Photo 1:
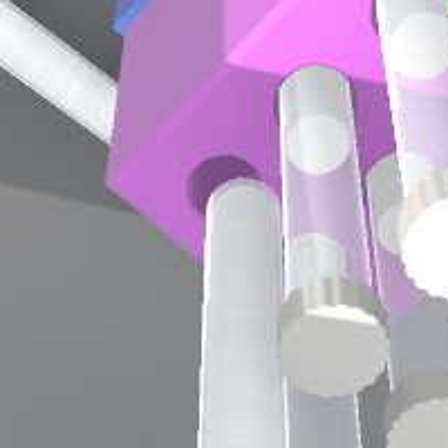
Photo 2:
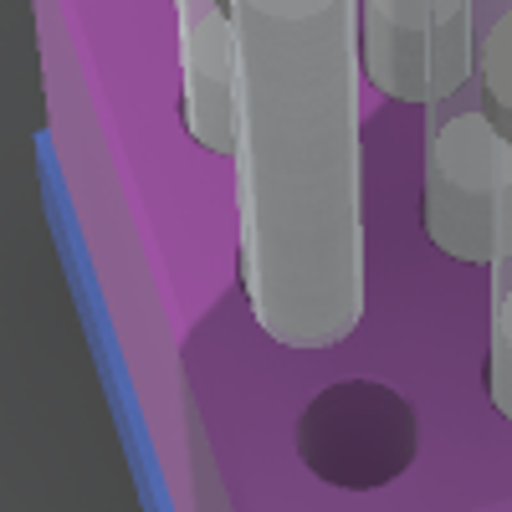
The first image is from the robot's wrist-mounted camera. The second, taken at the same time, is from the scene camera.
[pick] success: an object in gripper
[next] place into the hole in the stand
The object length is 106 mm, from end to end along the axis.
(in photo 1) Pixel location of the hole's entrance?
[225, 191]
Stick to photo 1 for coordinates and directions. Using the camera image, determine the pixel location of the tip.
[243, 208]
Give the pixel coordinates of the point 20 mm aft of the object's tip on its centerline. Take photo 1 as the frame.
[243, 290]
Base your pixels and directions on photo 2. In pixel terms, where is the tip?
[308, 303]
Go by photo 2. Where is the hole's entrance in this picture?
[358, 431]
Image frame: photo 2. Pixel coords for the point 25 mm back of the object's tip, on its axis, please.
[301, 171]
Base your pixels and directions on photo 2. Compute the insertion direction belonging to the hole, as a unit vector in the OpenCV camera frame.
[0.04, 0.61, 0.80]
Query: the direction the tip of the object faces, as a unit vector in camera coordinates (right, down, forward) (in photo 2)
[0.04, 0.61, 0.80]
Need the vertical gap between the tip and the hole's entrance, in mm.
16 mm
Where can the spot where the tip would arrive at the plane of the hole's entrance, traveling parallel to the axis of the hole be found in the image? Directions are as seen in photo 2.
[312, 380]
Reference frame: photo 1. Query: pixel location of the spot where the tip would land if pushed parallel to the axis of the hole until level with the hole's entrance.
[243, 152]
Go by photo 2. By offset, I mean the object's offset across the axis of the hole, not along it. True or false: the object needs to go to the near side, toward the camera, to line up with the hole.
True
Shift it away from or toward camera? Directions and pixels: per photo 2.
Toward
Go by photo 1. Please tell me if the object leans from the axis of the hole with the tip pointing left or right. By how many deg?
0°
